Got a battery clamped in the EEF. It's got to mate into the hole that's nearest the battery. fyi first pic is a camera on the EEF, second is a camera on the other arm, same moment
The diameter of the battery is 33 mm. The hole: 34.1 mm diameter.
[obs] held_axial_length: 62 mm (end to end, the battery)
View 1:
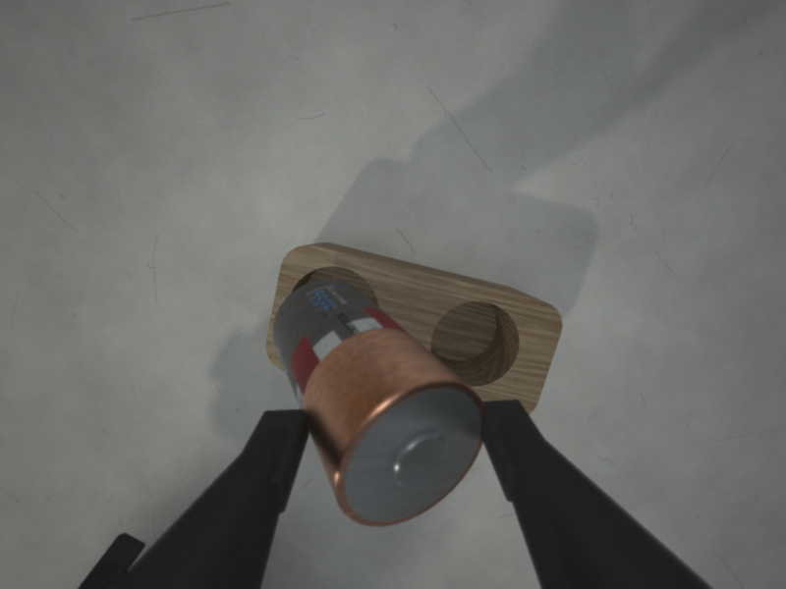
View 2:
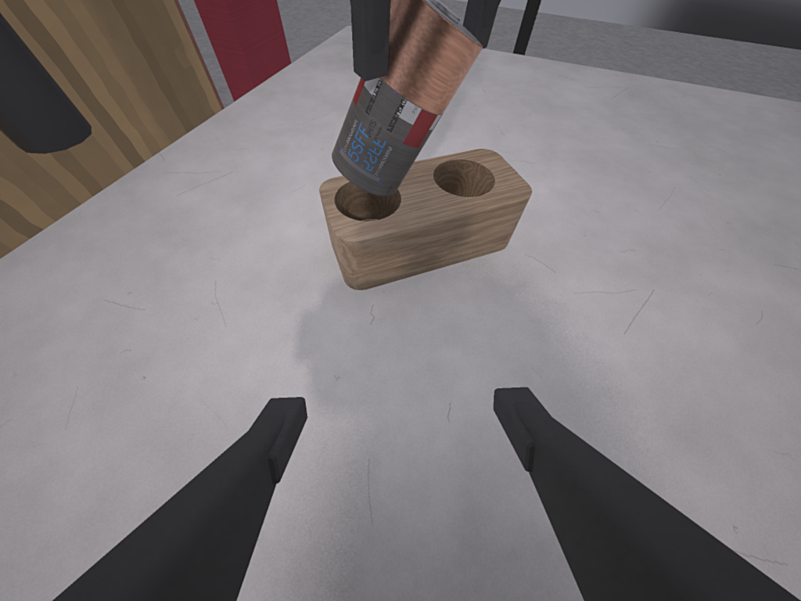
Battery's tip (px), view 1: [324, 326]
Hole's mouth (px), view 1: [333, 312]
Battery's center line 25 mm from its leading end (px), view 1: [351, 363]
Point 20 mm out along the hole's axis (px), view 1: [324, 325]
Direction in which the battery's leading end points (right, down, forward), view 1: [-0.45, -0.33, 0.83]
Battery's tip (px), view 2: [365, 171]
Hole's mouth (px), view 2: [368, 198]
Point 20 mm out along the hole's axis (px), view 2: [365, 161]
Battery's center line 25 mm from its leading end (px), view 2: [391, 119]
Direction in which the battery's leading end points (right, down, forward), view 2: [-0.49, 0.55, 0.67]
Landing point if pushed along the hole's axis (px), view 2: [368, 200]
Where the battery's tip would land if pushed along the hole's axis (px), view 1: [331, 315]
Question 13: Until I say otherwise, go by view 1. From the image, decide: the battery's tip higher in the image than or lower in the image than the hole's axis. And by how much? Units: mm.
1.2 mm lower
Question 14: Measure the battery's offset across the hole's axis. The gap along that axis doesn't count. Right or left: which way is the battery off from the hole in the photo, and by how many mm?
Left, 0.8 mm
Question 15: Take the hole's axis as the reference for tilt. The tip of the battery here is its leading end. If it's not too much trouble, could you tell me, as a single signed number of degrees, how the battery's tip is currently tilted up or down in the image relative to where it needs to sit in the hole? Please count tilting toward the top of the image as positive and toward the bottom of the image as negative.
+11°
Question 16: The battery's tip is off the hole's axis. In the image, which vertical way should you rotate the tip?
Down
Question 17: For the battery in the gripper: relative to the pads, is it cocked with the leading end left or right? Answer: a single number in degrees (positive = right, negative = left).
-25
